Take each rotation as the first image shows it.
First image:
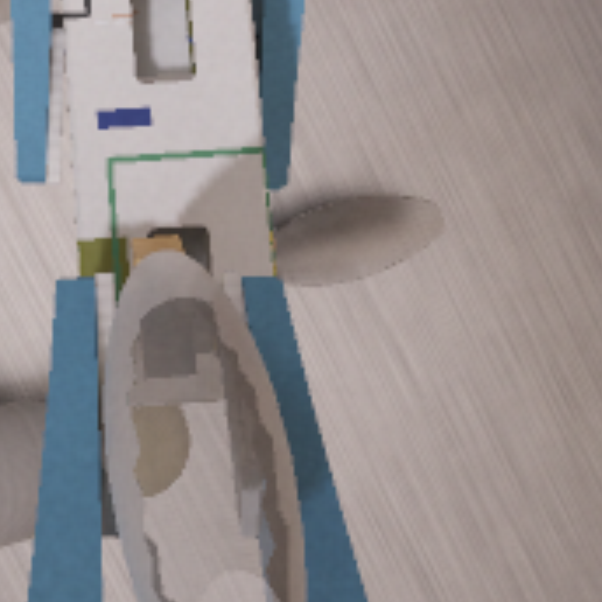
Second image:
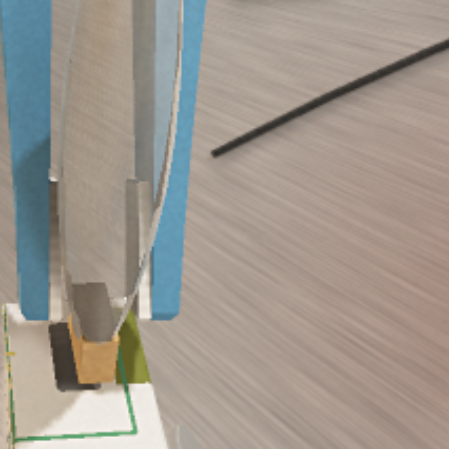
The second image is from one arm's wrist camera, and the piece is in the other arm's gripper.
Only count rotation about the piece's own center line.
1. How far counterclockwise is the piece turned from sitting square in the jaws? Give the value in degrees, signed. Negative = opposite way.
4
